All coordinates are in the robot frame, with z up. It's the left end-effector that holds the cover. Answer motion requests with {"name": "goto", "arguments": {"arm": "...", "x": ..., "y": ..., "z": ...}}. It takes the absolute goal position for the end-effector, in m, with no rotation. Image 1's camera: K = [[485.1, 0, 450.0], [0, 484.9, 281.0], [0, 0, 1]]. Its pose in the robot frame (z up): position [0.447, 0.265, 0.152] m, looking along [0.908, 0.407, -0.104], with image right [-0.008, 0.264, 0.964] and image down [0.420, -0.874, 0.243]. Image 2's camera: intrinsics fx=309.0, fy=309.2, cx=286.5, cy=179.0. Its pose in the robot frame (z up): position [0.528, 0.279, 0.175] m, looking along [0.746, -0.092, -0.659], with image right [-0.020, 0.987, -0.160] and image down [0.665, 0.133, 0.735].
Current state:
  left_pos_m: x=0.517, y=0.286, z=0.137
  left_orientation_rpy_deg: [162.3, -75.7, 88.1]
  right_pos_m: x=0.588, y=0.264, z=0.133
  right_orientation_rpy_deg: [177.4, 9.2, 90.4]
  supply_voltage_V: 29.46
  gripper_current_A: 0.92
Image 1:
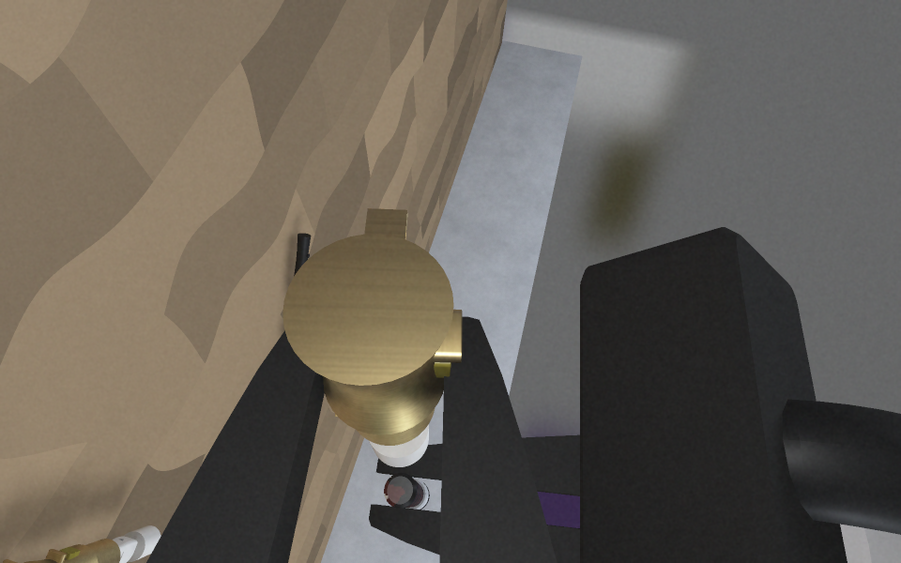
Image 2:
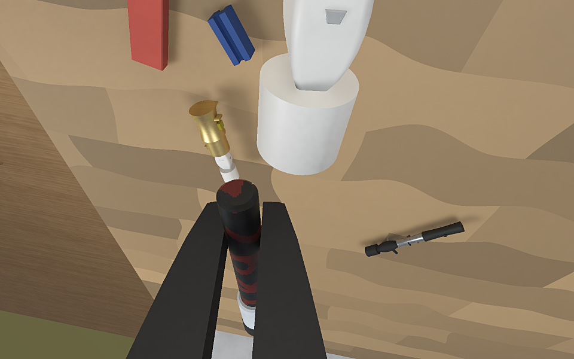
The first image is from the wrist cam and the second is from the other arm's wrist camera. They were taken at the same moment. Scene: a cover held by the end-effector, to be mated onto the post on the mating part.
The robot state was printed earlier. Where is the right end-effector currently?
x=0.588, y=0.264, z=0.133

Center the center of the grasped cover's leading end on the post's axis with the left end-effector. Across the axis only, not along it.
{"name": "goto", "arguments": {"arm": "left", "x": 0.517, "y": 0.276, "z": 0.139}}
